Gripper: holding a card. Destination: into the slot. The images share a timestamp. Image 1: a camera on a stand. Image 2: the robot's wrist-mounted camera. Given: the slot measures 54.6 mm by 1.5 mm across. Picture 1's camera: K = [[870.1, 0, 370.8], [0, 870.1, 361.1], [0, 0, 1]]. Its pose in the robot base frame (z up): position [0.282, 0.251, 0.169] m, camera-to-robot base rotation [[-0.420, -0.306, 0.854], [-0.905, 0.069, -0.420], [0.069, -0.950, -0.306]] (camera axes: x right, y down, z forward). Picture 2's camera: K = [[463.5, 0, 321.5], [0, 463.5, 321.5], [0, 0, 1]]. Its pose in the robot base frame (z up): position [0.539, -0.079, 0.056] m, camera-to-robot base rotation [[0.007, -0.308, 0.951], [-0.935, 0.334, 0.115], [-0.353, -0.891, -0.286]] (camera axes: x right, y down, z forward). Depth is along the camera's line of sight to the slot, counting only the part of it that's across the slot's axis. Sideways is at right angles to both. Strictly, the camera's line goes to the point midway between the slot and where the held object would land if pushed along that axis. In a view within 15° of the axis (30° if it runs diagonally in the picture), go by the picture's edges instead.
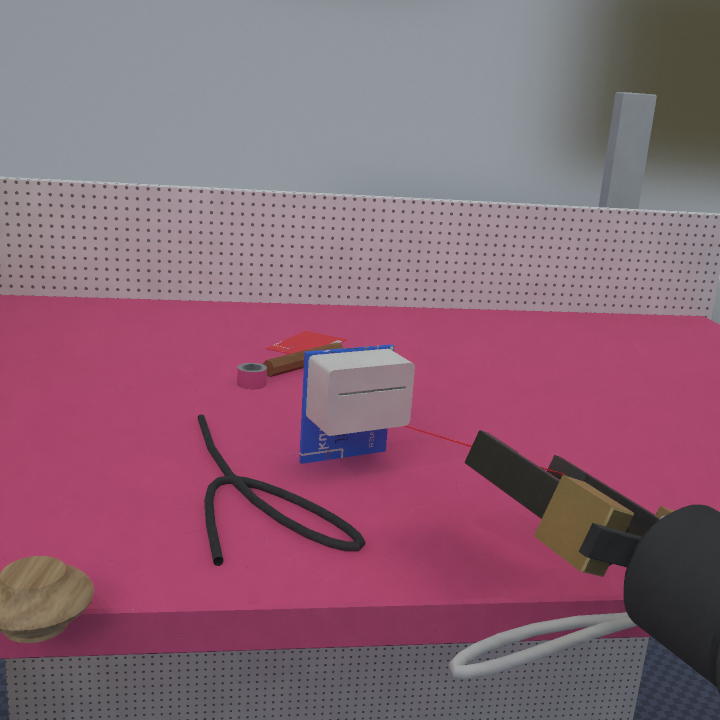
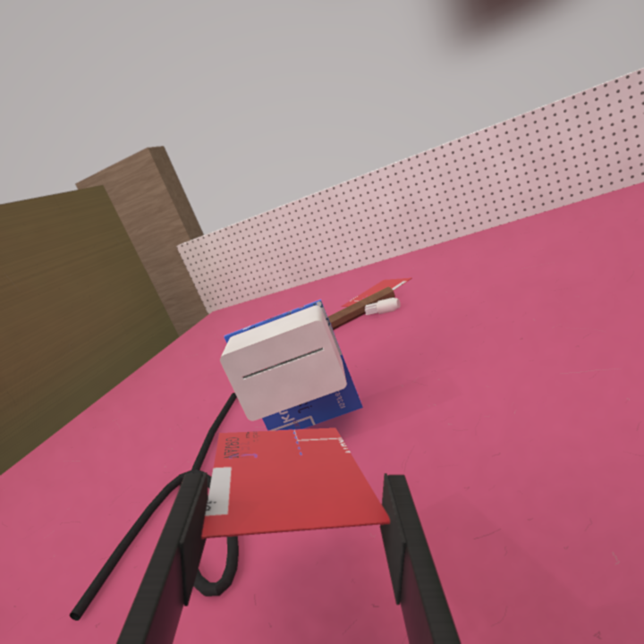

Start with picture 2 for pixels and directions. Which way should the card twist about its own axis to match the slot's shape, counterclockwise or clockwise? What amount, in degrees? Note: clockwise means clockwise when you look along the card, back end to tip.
counterclockwise, 22°

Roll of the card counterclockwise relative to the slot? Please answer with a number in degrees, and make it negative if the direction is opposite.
-22
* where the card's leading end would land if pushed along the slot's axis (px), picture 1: (375, 392)
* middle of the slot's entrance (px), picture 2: (282, 363)
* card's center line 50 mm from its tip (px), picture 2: (288, 476)
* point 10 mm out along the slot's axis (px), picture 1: (379, 395)
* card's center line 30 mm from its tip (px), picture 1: (467, 444)
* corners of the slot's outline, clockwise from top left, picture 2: (243, 376), (321, 348), (322, 350), (244, 378)

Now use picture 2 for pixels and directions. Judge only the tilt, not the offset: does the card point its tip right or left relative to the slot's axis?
left
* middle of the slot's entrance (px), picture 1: (373, 391)
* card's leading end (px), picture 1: (434, 434)
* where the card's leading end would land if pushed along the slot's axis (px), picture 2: (285, 364)
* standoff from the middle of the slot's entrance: 81.8 mm

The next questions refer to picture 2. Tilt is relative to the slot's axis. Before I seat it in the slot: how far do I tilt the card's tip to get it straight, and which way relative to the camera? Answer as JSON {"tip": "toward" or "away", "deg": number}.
{"tip": "toward", "deg": 12}
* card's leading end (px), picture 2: (278, 431)
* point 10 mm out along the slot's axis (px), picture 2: (282, 369)
